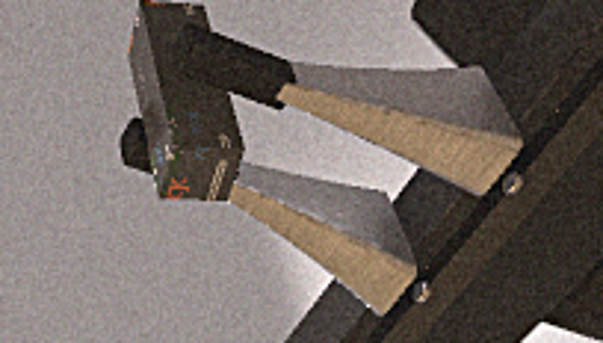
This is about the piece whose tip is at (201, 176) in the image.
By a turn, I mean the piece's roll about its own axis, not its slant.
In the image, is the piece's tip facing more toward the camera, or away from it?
toward
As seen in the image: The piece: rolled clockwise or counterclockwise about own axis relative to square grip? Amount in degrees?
counterclockwise, 17°
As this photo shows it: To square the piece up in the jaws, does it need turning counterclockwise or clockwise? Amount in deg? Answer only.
clockwise, 17°
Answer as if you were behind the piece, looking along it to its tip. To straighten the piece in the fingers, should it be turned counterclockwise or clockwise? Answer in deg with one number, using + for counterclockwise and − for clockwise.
17
